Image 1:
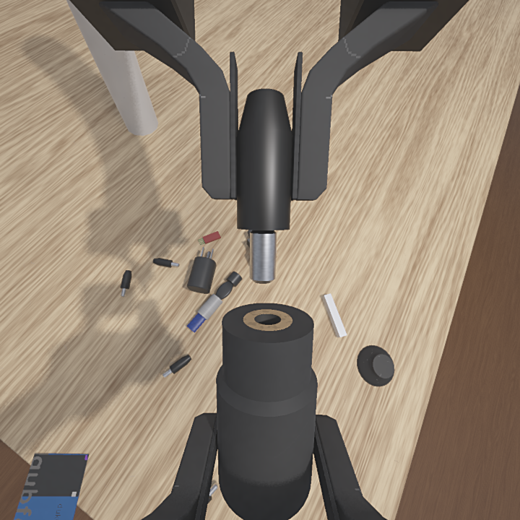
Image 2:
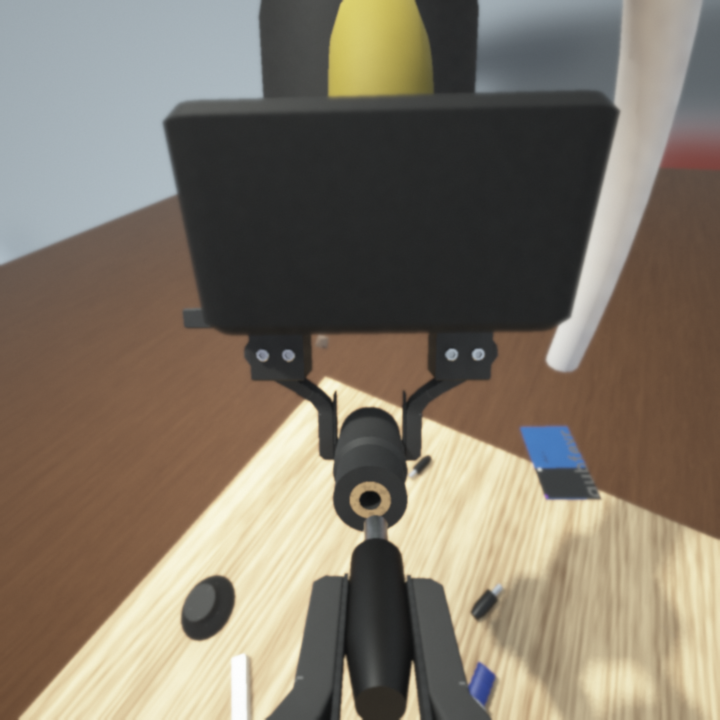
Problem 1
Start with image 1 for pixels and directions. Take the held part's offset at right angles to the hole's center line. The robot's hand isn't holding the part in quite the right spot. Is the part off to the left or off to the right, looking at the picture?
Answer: It's off to the left.

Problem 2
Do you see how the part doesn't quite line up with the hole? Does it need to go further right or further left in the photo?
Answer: It needs to go further right.

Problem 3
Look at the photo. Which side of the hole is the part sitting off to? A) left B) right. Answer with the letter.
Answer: A
